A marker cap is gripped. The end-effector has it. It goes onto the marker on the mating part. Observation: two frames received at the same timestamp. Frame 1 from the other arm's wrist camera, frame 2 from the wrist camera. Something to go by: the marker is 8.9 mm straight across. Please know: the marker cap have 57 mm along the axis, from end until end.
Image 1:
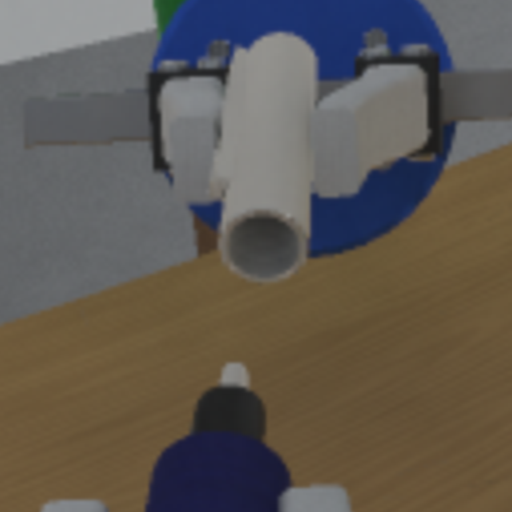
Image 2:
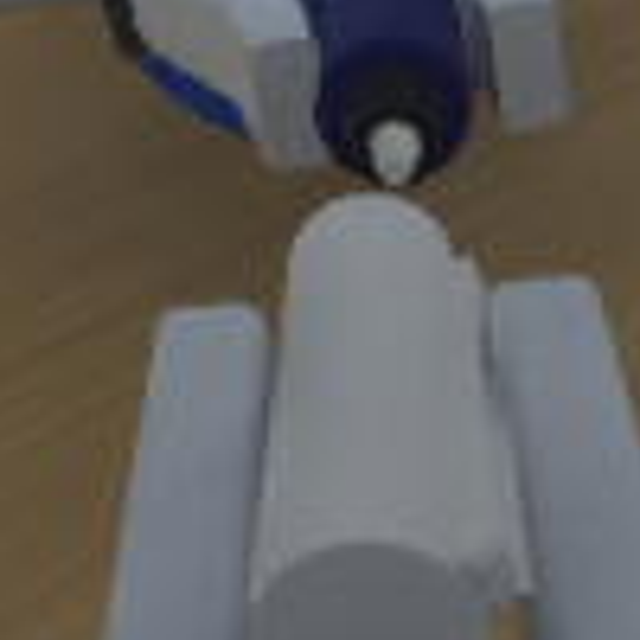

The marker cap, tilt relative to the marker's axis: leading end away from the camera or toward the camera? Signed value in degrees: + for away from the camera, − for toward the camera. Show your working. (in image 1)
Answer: Leading end at (263, 247)
50 mm back along its center line: (279, 84)
If it were straight, that would be at (279, 84)
The difference has a component of 0.0 px toward the camera
At about 5.44 px/mm, that's 0.0 / 5.44 = 0.0 mm
Its rear end leans asin(0.0 / 50) = 0° that way
Final answer: 0
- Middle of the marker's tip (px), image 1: (235, 370)
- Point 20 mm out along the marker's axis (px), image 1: (246, 277)
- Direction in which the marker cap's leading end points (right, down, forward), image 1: [-0.11, 0.40, -0.91]
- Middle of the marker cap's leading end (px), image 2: (371, 269)
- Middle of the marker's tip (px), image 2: (395, 172)
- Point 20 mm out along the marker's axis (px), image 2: (396, 247)
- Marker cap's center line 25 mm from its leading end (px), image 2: (369, 399)
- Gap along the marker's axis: 26.2 mm
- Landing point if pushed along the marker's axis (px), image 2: (372, 167)
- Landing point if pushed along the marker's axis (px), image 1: (251, 366)
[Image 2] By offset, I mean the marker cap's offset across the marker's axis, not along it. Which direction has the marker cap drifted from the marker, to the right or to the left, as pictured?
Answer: It has drifted to the left.
